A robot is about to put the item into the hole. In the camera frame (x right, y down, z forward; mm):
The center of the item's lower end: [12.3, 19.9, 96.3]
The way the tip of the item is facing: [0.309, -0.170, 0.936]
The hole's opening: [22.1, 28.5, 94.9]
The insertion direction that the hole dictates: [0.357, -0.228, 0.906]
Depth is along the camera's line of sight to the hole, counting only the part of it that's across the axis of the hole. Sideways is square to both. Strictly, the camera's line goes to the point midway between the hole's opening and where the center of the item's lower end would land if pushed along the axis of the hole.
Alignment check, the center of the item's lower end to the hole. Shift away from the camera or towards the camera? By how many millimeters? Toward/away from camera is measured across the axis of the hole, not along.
4.5 mm away
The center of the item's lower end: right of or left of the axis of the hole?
Left
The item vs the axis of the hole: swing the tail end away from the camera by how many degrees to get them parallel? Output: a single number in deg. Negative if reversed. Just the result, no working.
4.3
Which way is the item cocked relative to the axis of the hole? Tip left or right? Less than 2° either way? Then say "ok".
ok
